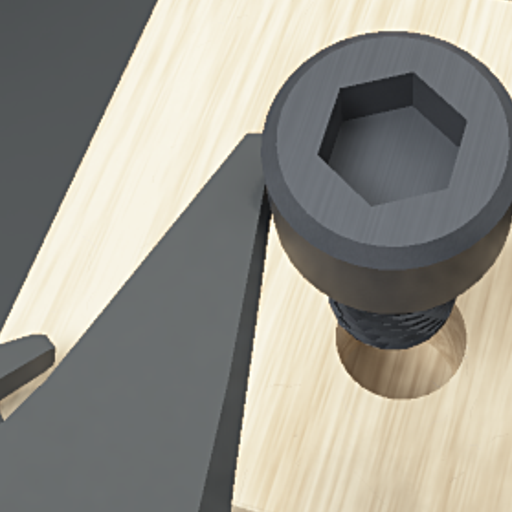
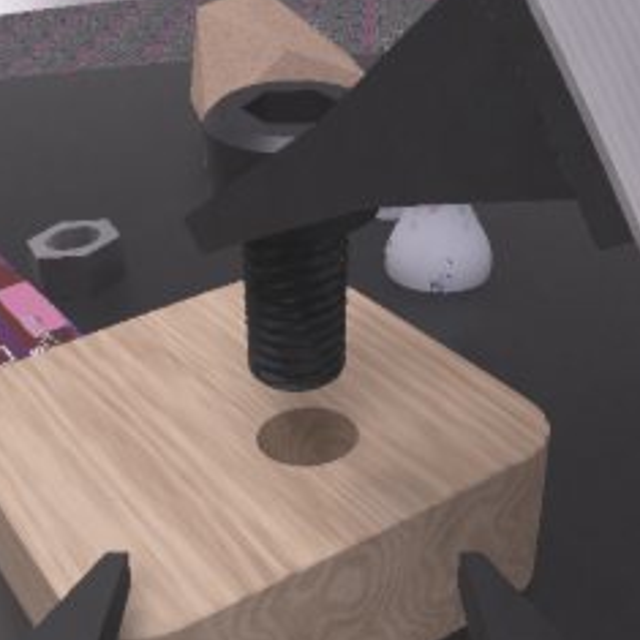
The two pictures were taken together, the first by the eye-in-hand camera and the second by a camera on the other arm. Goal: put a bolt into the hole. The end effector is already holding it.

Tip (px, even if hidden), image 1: x=392, y=289
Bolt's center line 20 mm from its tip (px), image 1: x=392, y=230
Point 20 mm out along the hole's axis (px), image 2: x=301, y=332
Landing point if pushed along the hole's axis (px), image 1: x=389, y=336
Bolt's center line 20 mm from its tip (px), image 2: x=295, y=255
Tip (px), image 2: x=296, y=364
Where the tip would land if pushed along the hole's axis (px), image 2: x=301, y=440
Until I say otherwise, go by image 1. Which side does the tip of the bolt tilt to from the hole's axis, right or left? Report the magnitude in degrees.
1° right
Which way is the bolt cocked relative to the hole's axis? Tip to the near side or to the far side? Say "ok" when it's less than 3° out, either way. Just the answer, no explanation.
Far side
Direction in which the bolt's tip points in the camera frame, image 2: [0.01, 0.71, 0.70]
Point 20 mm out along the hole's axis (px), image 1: x=407, y=272
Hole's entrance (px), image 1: x=401, y=336
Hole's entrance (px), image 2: x=307, y=435
